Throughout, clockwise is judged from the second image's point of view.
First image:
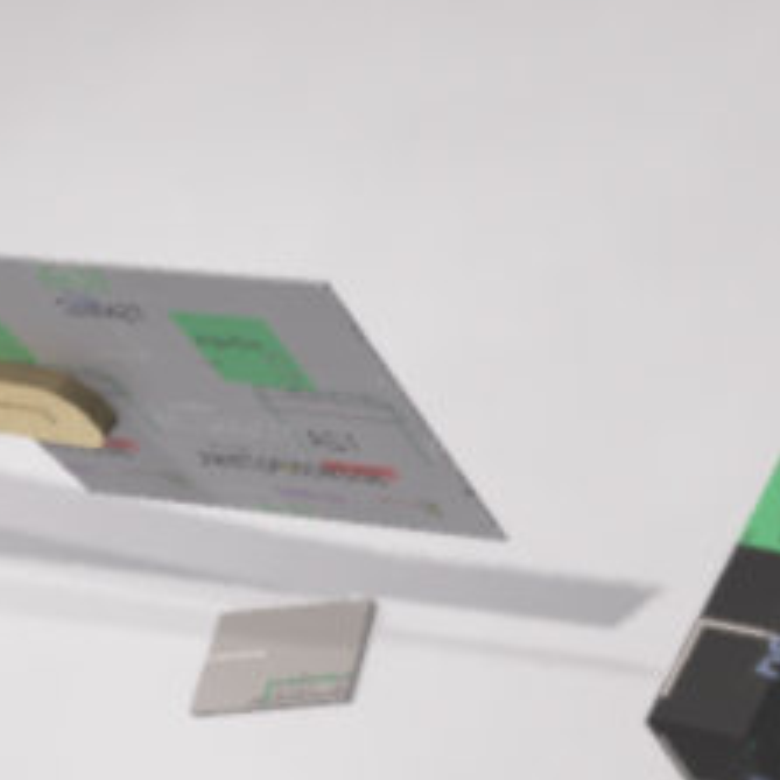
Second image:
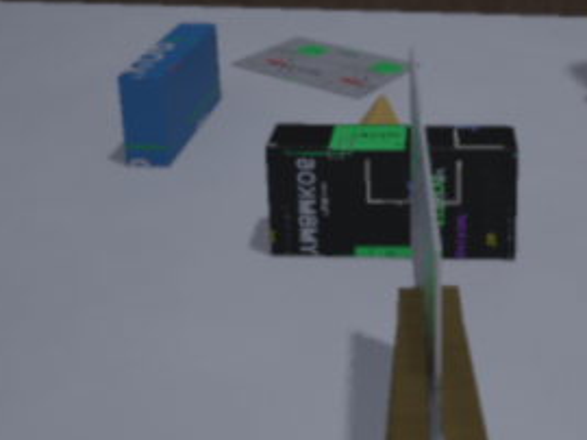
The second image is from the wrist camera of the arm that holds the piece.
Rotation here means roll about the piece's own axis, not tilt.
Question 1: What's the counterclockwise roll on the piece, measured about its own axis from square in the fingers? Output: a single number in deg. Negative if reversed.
-2.5
